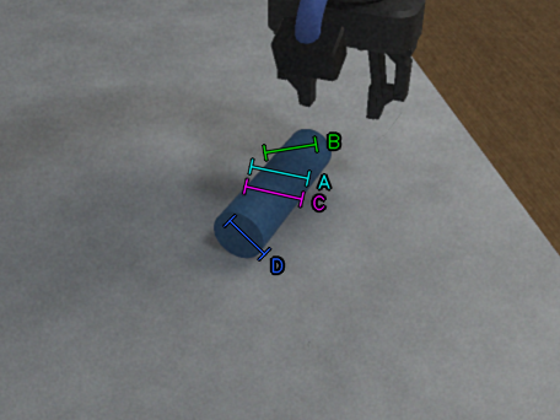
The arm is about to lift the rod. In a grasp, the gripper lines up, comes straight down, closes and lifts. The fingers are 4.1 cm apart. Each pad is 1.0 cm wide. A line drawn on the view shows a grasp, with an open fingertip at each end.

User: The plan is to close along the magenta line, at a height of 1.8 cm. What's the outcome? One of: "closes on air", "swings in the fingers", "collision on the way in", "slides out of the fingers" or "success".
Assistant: success
